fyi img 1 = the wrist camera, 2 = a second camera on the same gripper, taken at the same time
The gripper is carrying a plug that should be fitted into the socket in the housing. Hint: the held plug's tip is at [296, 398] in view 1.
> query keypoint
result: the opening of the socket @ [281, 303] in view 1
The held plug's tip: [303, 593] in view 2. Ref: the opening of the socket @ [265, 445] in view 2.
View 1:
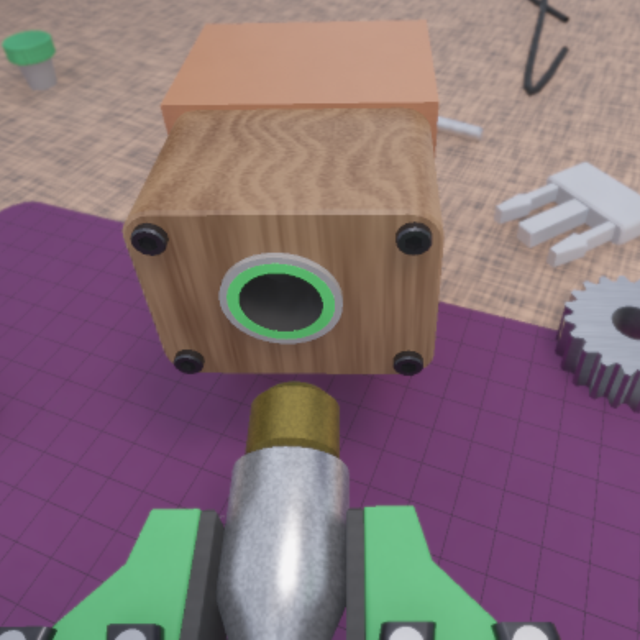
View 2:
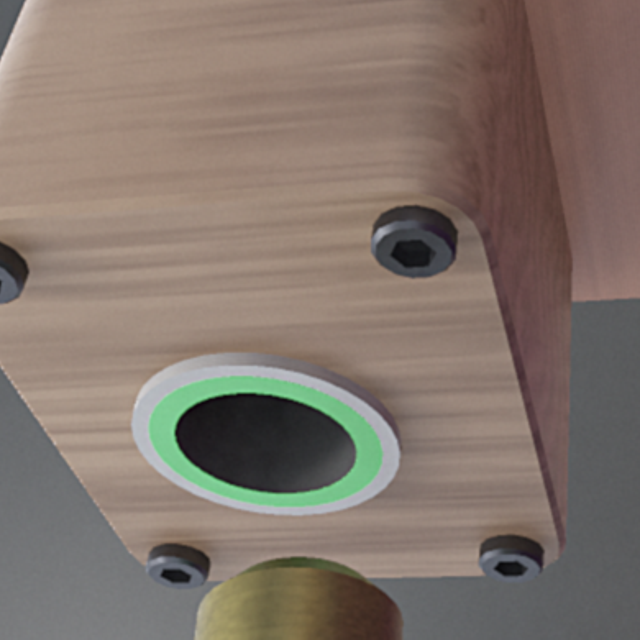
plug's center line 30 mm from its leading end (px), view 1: [283, 579]
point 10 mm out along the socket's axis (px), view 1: [274, 343]
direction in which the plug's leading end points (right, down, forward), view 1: [0.00, -0.72, 0.70]
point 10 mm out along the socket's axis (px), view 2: [246, 545]
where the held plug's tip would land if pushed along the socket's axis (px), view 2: [330, 416]
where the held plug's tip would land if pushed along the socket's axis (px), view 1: [304, 327]
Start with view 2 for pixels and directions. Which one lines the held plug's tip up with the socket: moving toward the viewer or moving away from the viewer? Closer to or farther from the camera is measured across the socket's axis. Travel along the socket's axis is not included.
away
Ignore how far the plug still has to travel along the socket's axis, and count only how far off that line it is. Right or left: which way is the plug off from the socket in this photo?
It's off to the right.
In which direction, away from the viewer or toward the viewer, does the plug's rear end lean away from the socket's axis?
toward
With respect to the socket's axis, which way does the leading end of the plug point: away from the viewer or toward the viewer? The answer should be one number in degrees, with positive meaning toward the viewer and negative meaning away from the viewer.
-3
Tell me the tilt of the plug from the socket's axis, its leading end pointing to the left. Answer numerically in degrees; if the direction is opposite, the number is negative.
4
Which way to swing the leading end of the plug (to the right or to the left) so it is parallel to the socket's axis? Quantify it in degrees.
right, 4°
